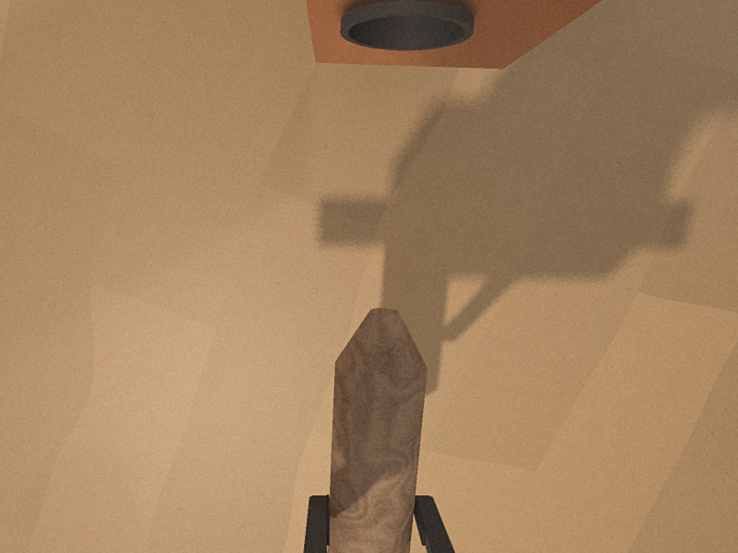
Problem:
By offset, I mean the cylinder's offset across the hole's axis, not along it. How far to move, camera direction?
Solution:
6 mm toward the camera.
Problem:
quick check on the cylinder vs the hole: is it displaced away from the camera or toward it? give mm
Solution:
away from the camera, 6 mm
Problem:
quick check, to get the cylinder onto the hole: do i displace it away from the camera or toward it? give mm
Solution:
toward the camera, 6 mm
